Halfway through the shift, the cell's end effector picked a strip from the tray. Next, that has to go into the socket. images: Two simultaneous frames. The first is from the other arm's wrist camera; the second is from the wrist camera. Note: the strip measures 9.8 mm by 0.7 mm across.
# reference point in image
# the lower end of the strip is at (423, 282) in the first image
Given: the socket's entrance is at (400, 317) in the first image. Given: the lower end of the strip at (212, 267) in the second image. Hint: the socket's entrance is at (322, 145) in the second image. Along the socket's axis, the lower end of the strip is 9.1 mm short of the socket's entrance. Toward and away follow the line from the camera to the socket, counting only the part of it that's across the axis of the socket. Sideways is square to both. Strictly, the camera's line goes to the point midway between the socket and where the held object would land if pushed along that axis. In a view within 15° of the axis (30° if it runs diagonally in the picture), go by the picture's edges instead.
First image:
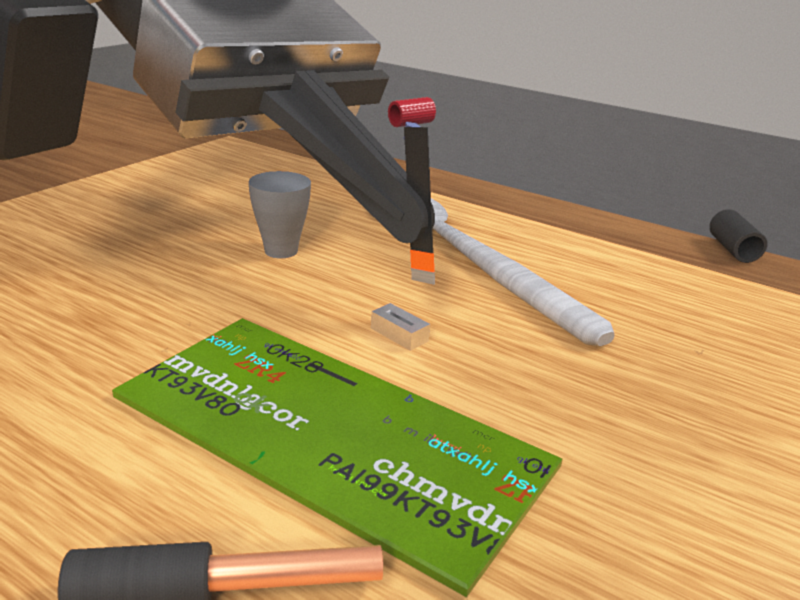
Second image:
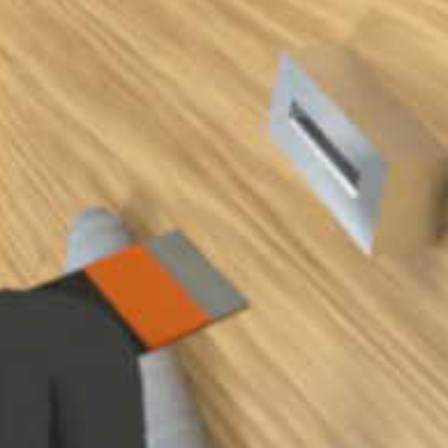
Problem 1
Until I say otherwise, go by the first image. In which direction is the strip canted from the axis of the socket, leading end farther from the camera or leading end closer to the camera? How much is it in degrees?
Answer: 11.5 degrees closer
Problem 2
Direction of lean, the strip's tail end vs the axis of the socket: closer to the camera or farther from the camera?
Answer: Farther
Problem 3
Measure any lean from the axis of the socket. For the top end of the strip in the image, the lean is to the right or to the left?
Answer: left
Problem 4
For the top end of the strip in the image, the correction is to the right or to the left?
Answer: right
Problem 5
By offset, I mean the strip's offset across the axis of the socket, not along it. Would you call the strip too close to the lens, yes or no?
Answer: No
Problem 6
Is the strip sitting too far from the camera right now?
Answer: Yes
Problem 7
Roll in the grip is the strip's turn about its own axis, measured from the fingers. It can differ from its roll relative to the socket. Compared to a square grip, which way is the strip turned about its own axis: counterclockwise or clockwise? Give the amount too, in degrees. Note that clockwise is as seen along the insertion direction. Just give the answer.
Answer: 0.0 degrees
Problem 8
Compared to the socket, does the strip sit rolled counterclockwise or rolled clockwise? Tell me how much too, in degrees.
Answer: 1.8 degrees clockwise
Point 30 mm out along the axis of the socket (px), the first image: (406, 230)
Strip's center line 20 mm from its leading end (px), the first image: (420, 220)
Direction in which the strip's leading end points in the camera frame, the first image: [0.06, 0.95, 0.29]
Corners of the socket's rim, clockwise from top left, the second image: (293, 101), (357, 175), (353, 193), (290, 118)
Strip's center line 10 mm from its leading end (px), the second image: (114, 308)
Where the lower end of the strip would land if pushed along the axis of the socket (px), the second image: (305, 253)
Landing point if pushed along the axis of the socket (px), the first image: (421, 306)
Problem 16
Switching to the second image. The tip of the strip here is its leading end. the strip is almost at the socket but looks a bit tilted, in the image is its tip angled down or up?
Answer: its tip is angled up.
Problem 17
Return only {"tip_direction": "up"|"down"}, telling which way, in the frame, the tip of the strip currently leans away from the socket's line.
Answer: {"tip_direction": "up"}
